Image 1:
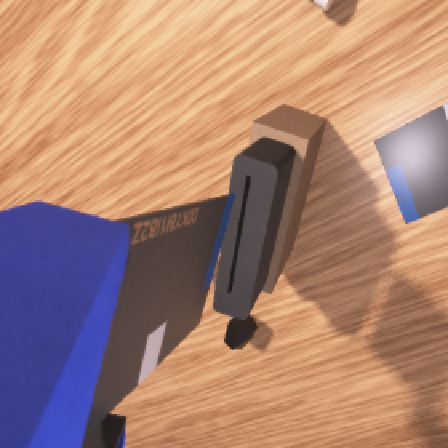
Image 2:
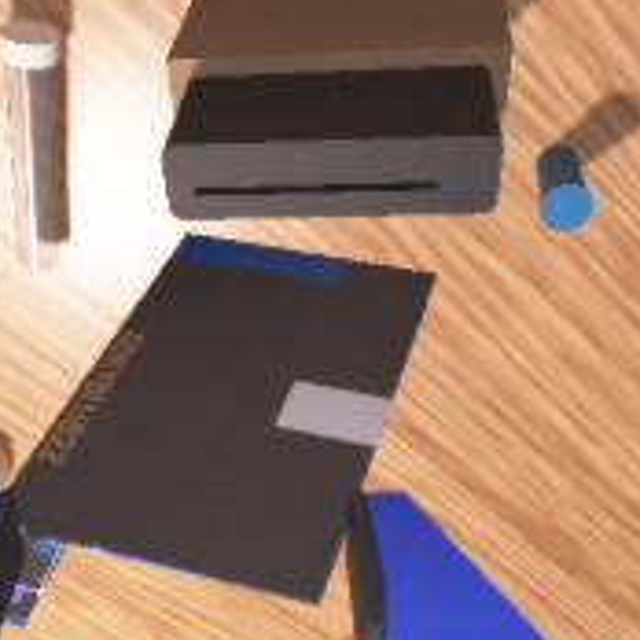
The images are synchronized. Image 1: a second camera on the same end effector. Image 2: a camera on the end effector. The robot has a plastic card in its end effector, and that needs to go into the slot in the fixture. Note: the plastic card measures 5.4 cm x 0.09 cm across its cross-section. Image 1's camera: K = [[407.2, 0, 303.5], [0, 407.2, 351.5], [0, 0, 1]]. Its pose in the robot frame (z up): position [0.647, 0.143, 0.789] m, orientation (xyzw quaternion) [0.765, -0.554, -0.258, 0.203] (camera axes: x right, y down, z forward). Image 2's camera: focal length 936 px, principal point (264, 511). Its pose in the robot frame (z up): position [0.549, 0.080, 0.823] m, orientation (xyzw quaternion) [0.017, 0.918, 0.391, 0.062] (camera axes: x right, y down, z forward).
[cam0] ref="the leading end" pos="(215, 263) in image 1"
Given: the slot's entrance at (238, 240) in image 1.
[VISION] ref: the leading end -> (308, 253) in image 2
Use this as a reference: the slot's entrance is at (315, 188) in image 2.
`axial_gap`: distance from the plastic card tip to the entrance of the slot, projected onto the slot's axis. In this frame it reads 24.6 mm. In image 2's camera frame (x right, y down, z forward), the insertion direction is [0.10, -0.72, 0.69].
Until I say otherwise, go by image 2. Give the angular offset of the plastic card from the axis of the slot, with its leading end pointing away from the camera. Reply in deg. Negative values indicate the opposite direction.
-3
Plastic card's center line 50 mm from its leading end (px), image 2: (226, 408)
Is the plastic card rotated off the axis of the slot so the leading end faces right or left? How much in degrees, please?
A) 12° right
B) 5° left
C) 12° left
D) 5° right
A
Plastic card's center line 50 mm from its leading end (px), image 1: (156, 303)
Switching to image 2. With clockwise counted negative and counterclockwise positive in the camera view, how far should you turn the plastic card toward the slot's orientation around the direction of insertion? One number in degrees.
+4°
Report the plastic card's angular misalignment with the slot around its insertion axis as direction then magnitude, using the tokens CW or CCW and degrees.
CW 4
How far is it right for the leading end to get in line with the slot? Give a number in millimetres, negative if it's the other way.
-0.3
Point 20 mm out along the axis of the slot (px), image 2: (309, 235)
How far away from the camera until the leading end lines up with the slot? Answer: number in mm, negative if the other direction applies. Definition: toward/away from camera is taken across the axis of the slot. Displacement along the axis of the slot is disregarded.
-1.5
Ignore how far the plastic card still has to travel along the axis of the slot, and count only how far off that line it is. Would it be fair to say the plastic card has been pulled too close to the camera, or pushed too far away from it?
pushed
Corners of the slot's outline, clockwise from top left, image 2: (196, 188), (437, 181), (437, 189), (197, 195)
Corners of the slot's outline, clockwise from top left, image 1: (246, 176), (250, 178), (231, 292), (227, 291)
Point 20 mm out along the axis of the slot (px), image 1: (223, 259)
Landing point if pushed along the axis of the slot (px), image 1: (234, 239)
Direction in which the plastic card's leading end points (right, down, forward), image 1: [0.13, -0.42, 0.90]
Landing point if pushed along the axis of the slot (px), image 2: (315, 195)
